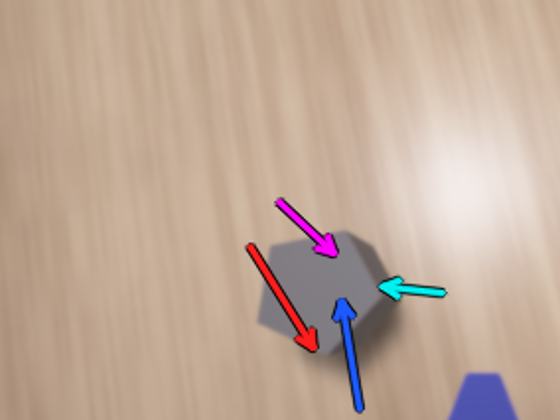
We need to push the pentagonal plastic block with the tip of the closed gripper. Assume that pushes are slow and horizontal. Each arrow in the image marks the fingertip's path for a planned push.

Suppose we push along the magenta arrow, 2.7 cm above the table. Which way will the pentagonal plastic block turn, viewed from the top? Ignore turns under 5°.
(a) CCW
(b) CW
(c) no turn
b
